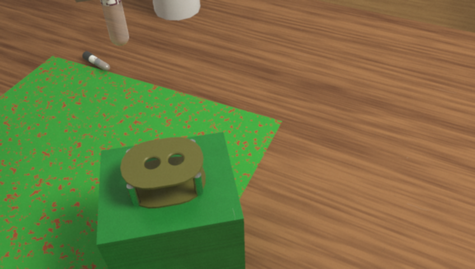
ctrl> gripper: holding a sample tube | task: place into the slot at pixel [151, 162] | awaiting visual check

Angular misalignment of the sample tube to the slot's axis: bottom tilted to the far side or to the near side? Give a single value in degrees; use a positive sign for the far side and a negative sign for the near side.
-1
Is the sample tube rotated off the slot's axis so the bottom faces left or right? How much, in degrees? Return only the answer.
left, 1°
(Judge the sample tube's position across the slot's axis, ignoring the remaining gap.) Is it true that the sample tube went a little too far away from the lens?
No
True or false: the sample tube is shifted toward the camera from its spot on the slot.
True
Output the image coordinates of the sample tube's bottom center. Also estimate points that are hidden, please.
[121, 44]
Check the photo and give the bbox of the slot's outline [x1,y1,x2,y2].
[143, 156, 159, 168]
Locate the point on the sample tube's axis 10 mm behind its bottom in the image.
[116, 23]
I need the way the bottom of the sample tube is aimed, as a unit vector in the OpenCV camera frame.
[0.01, 0.71, 0.70]
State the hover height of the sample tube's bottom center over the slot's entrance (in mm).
85 mm
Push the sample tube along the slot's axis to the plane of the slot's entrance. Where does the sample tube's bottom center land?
[153, 168]
